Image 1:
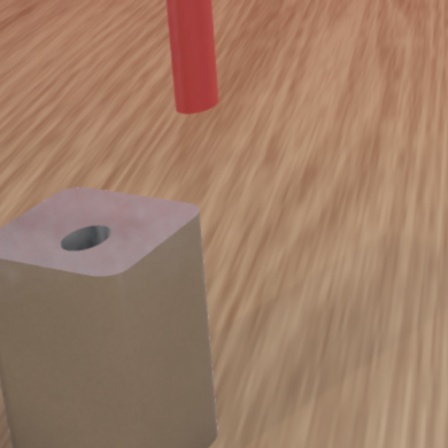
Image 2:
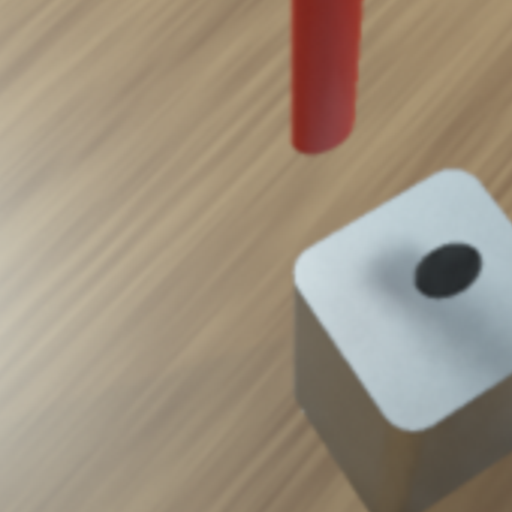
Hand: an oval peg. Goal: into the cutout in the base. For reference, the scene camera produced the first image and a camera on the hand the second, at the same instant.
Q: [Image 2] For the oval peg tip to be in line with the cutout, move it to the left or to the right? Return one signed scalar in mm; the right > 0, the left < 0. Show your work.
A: Bottom at (322, 130), cutout at (448, 270)
Gap along the axis ≈ 23.4 mm
Pushed straight in, it lands at (319, 204)
Its miss has a component of 135.5 px to the left
Scale that way ≈ 6.69 px/mm
Offset = 135.5 / 6.69 = 20.3 mm
Answer: 20.3
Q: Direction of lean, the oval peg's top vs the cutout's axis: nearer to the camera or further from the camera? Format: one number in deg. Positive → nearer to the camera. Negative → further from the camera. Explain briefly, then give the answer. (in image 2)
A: If it were straight, the oval peg would be seen about 29° from end-on
It's seen about 29° from end-on
Its top leans 29 - 29 = 0°
Answer: 0
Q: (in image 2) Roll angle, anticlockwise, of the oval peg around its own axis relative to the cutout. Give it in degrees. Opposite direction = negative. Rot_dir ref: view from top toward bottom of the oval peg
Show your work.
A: Across its bottom, its midline runs from (293, 147) to (351, 112)
Matched to the cutout, that would run from (293, 146) to (351, 113)
So it's rolled about 2° anticlockwise
Answer: 2
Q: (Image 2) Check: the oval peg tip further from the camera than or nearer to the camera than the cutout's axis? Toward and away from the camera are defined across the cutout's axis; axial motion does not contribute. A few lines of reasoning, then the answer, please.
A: Image 2: bottom at (322, 130), cutout at (448, 270)
Image 1: bottom at (197, 104), cutout at (86, 238)
Let g be the gap along the axis, d the offset away from image 2's camera, and s the offset to the right in image 2
s ≈ -20.3 mm
In image 2 it looks 14.9 mm out along the axis: 0.41 g + 0.91 d + 0.1 s = 14.9
In image 1 it looks 20.0 mm out along the axis: 0.91 g - 0.4 d - 0.09 s = 20.0
Solving: g = 23.5 mm, d = 8.0 mm
Answer: Further
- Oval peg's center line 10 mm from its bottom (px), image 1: (192, 46)
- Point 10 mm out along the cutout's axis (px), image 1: (78, 186)
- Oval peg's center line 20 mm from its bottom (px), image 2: (325, 55)
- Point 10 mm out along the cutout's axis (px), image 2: (454, 242)
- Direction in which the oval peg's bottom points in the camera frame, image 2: [-0.02, 0.55, 0.84]
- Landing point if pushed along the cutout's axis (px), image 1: (207, 231)
